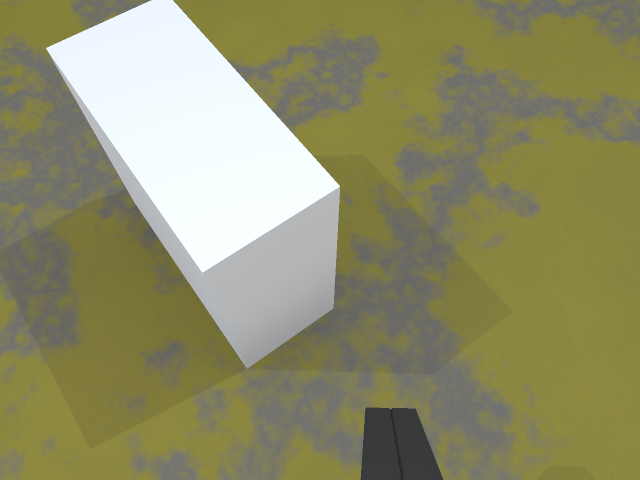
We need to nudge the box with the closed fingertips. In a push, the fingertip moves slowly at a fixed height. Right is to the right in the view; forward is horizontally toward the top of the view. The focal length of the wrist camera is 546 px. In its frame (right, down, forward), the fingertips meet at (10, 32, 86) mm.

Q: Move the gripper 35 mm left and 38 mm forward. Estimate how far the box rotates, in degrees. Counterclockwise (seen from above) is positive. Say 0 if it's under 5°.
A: -11

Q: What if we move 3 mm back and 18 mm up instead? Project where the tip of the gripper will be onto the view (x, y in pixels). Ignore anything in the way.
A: (401, 446)

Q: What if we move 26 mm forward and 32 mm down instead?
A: (365, 344)

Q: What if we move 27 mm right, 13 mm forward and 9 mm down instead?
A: (525, 376)

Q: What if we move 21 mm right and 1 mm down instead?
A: (517, 445)
